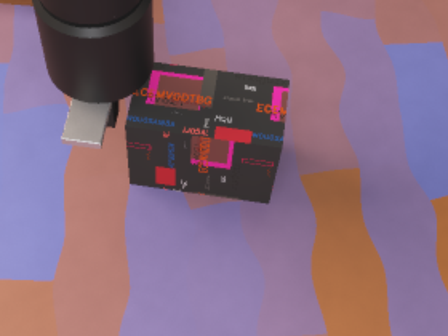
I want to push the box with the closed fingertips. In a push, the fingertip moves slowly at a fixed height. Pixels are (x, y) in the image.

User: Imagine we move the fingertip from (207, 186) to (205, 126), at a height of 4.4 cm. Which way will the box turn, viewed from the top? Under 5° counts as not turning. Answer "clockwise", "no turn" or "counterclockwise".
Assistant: no turn
